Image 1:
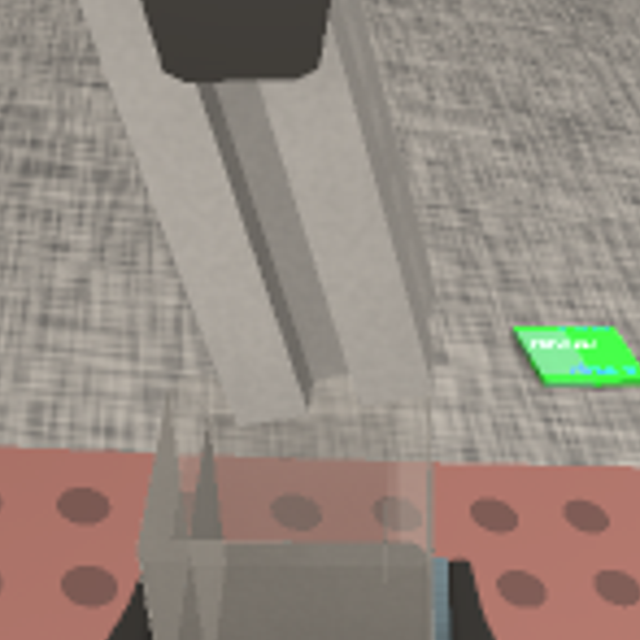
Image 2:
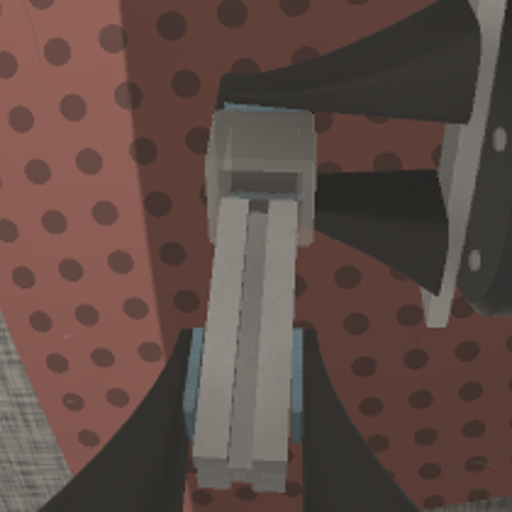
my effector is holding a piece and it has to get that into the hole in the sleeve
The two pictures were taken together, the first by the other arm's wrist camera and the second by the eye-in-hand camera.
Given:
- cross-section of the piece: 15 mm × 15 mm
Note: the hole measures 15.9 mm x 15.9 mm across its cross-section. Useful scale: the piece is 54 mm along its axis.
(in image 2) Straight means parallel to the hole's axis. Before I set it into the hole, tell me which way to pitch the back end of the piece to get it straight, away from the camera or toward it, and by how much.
Toward the camera by 13°
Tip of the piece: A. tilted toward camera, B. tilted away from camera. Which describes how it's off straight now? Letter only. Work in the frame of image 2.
A
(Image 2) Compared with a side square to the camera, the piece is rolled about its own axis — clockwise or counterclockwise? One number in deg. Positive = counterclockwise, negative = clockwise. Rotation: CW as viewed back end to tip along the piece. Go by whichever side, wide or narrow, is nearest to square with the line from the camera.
3
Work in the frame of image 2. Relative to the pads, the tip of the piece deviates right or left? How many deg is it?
right, 1°
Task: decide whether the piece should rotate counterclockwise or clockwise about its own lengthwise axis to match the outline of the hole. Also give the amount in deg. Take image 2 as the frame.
counterclockwise, 1°
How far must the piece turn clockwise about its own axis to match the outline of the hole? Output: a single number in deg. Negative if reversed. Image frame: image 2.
-1
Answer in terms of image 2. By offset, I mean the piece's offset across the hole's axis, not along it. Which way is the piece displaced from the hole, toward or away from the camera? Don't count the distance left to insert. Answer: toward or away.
toward
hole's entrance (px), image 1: [291, 464]
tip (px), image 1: [340, 350]
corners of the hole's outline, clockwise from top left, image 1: [207, 404], [387, 404], [385, 532], [187, 530]
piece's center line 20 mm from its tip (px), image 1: [269, 127]
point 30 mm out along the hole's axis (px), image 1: [272, 150]
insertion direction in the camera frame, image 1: [0.00, 0.80, 0.60]
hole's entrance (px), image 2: [260, 204]
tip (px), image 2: [259, 223]
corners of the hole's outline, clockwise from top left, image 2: [223, 173], [297, 175], [296, 233], [225, 231]
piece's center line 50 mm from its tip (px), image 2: [242, 454]
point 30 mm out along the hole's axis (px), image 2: [254, 298]
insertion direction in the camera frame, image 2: [0.02, -0.62, 0.78]
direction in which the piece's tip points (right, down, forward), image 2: [0.05, -0.78, 0.62]
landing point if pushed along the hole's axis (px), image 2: [261, 187]
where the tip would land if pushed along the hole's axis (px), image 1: [344, 467]
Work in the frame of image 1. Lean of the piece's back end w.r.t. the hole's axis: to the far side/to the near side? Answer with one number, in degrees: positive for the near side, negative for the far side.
-2
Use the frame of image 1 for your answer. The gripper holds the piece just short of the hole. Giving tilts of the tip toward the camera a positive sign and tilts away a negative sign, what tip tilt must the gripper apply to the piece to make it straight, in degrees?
-2°
